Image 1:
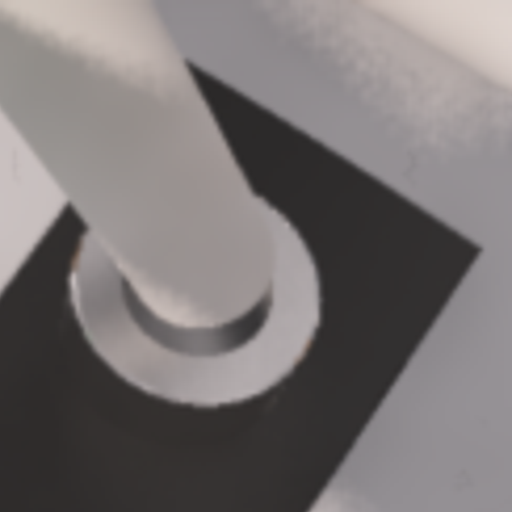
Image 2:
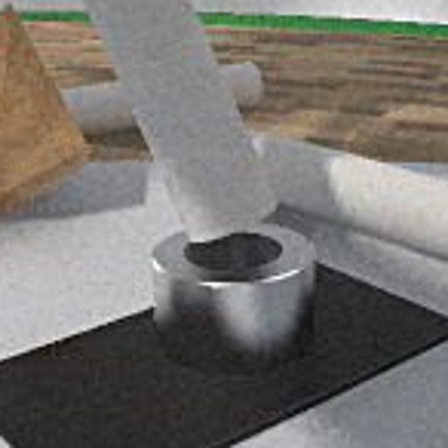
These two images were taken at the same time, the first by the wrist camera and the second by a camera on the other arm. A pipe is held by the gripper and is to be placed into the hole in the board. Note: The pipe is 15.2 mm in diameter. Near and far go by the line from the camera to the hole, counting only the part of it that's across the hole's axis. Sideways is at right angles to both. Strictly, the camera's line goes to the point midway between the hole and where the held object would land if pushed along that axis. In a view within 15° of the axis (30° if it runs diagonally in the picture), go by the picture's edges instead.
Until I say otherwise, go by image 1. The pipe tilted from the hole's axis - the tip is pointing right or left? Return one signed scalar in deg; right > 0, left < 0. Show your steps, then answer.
Tip at [202, 259]
50 mm back along its center line: [56, 27]
If it were straight, that would be at [296, 18]
The difference has a component of 221.0 px left
At about 12.91 px/mm, that's 221.0 / 12.91 = 17.1 mm
Its tail end leans asin(17.1 / 50) = 20° that way, so its tip points right
Final answer: +20
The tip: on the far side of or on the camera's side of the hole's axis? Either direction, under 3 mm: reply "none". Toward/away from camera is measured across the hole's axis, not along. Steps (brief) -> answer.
Image 1: tip at [202, 259], hole at [197, 286]
Image 2: tip at [233, 221], hole at [232, 250]
Let g be the gap along the axis, d the offset away from image 1's camera, and s the offset to the right in image 1
s ≈ -0.5 mm
In image 1 it looks 2.8 mm out along the axis: 0.41 g + 0.91 d = 2.8
In image 2 it looks 4.6 mm out along the axis: 0.93 g + 0.29 d - 0.24 s = 4.6
Solving: g = 4.5 mm, d = 1.1 mm
Final answer: none
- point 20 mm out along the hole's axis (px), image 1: [228, 208]
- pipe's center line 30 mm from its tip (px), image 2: [157, 46]
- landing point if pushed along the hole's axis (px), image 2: [234, 247]
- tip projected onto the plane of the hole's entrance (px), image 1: [196, 276]
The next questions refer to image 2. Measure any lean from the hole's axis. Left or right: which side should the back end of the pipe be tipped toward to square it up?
Right
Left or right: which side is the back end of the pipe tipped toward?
Left
